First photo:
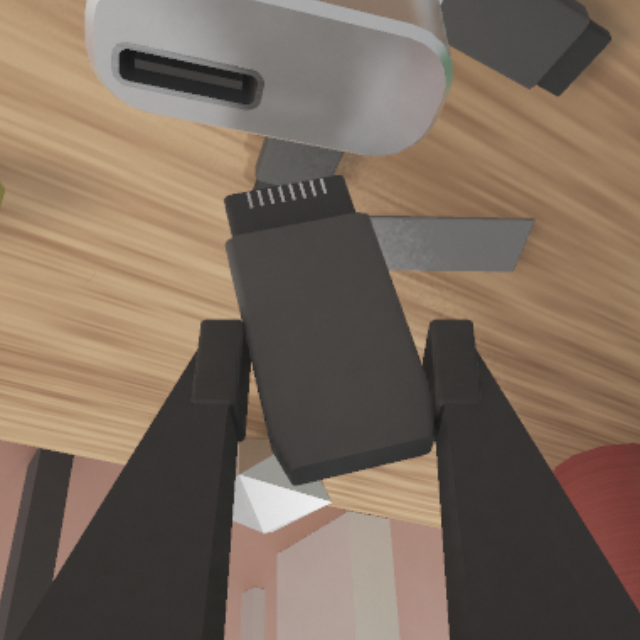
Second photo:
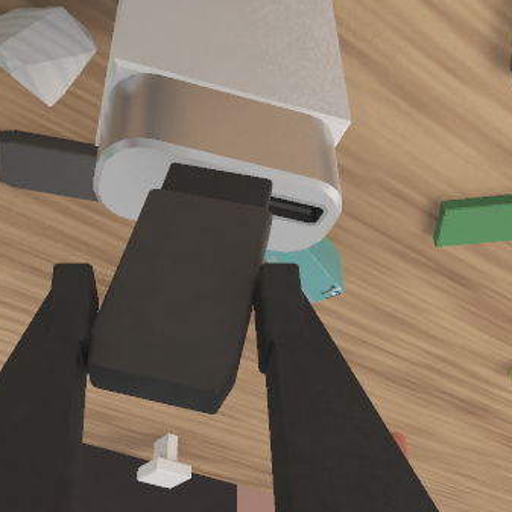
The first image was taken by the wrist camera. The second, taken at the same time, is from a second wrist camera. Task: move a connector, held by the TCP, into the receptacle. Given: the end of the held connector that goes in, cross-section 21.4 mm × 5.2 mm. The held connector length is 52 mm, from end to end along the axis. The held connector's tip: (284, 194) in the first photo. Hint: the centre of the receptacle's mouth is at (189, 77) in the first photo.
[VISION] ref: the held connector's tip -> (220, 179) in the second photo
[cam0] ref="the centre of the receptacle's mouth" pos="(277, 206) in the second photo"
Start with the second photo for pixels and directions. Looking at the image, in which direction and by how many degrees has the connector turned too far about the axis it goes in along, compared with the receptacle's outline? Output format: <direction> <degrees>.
counterclockwise 15
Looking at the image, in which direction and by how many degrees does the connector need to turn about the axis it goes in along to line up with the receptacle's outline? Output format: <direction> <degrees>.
clockwise 15
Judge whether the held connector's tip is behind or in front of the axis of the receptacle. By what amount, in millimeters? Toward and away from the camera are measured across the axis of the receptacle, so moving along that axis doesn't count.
18.4 mm in front
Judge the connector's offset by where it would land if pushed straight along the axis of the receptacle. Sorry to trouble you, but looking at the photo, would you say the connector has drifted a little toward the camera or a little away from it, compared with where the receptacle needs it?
toward
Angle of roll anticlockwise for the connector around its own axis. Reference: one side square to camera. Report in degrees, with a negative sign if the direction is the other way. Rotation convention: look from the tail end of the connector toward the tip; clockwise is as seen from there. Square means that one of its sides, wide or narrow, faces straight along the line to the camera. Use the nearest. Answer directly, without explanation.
+10
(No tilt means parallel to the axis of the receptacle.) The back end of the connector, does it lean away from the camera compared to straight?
No
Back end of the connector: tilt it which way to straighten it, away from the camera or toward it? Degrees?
Away from the camera, 6°
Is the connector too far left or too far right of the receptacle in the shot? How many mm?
Left, 12.2 mm
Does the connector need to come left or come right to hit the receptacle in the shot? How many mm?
Right, 12.2 mm
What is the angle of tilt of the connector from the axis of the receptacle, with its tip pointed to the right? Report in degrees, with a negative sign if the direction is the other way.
+11
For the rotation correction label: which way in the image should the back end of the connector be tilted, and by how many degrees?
Right, 11°
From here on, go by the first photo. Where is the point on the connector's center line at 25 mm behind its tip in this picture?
(318, 309)
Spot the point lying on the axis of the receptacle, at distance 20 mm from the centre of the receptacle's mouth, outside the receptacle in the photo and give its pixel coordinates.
(179, 162)
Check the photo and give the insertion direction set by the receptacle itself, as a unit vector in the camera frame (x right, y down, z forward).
[-0.04, -0.85, 0.52]
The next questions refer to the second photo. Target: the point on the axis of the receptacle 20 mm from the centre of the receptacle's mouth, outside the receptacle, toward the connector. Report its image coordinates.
(281, 274)
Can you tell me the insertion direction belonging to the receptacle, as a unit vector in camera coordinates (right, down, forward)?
[0.04, -0.84, 0.55]
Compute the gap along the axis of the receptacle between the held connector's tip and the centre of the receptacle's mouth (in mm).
9.1
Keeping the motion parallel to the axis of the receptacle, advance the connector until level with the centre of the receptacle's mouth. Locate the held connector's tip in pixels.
(220, 149)
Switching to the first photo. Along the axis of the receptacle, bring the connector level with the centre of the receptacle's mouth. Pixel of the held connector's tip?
(284, 158)
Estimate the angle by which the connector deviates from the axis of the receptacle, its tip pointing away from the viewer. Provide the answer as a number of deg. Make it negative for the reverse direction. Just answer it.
-2
